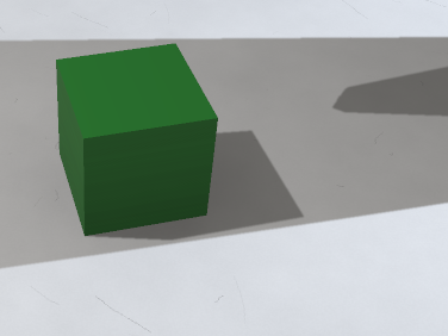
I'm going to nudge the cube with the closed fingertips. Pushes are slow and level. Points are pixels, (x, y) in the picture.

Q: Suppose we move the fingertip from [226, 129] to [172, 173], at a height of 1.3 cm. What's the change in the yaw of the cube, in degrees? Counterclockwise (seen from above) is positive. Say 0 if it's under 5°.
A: -34

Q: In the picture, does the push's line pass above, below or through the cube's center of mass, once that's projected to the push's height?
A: Below it

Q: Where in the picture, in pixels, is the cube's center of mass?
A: [131, 137]
